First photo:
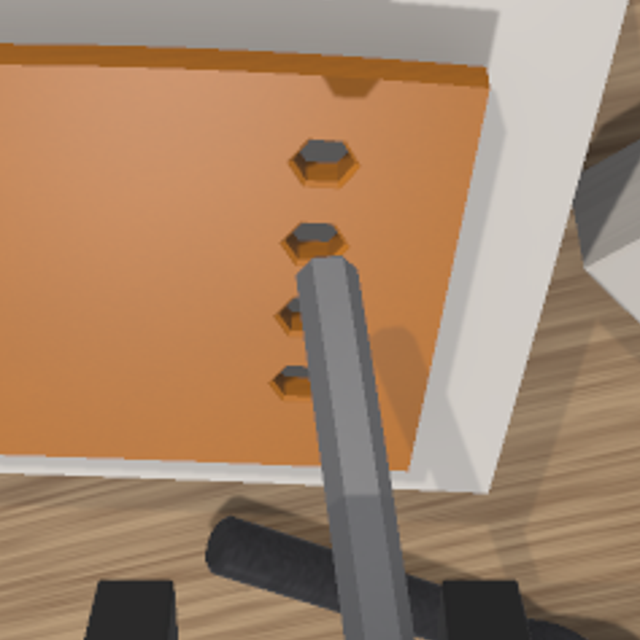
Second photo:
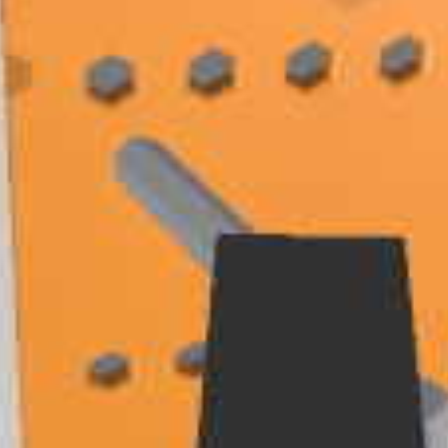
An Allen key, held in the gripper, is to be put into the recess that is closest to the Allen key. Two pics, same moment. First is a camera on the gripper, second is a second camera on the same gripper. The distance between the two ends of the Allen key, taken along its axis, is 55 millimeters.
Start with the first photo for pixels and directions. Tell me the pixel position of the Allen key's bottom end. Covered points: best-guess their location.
x=326, y=269
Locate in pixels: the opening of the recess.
x=324, y=164
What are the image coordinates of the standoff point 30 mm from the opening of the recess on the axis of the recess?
x=326, y=388
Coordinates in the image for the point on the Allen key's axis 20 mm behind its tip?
x=354, y=459
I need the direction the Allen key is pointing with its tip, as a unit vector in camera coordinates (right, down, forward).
[-0.11, -0.93, 0.34]
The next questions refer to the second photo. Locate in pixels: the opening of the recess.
x=112, y=82
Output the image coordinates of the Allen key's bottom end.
x=136, y=159
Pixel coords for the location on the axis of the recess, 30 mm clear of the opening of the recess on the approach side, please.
x=178, y=235
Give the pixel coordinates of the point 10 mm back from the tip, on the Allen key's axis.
x=177, y=199
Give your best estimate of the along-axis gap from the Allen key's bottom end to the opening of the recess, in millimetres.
16.1
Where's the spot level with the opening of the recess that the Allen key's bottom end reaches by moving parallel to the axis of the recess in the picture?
x=104, y=82
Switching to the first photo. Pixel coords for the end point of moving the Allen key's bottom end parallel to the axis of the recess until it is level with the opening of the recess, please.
x=324, y=157
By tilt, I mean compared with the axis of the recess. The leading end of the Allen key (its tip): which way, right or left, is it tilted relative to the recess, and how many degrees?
Left, 6°
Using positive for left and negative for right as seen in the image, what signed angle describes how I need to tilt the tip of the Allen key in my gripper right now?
-6°
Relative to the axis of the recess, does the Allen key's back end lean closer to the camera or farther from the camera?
farther
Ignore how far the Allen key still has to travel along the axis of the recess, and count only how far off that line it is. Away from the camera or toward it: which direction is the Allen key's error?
Toward the camera.
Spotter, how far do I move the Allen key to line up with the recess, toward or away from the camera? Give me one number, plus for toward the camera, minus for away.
-0.9 mm
